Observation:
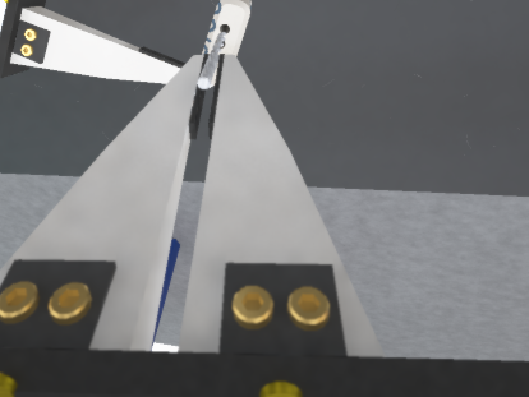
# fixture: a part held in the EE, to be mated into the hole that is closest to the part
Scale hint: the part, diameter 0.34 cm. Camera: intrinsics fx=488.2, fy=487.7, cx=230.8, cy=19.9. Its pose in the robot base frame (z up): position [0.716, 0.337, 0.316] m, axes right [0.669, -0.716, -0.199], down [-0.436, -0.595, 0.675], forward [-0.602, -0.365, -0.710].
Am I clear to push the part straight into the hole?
Yes. It's lined up and straight, so guide it straight in.
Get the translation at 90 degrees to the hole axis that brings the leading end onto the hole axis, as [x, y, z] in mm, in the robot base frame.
[0.0, -0.1, 0.1]
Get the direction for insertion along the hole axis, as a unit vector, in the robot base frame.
[-0.47, -0.30, -0.83]
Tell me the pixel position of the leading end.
(222, 34)
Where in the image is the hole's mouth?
(224, 29)
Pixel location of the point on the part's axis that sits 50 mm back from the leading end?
(208, 71)
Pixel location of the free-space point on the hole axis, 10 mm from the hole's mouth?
(222, 34)
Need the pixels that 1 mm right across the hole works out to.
2.4
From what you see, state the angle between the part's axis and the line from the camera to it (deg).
13°
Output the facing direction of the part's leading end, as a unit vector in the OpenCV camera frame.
[0.06, -0.18, 0.98]
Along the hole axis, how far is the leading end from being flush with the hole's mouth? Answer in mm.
Can't tell exactly when looking along the axis: roughly 9 to 30 mm. A side view would help.
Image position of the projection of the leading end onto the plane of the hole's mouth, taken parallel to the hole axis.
(224, 28)
